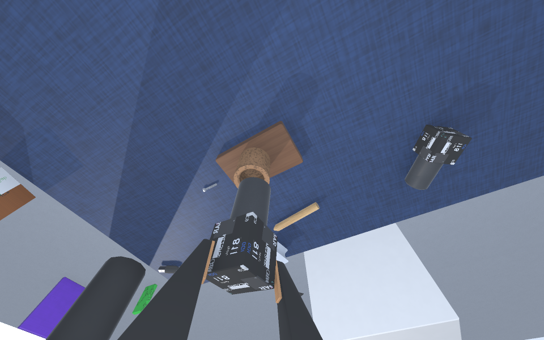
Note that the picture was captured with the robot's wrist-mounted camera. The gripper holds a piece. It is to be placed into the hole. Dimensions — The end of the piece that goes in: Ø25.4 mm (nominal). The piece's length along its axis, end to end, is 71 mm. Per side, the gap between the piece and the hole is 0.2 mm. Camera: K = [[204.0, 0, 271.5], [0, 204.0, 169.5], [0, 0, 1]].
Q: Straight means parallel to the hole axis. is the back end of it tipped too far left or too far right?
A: left
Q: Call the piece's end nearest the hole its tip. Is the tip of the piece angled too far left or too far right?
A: Too far right
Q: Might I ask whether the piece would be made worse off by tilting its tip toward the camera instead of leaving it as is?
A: Yes
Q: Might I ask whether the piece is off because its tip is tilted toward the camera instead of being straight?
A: Yes
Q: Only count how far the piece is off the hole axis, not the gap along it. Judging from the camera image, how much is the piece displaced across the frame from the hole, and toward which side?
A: 4.1 mm toward the right
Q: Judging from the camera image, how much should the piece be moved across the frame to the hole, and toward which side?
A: 4.1 mm toward the left
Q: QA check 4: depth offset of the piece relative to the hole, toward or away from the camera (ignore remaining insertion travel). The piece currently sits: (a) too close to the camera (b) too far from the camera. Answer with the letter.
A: a
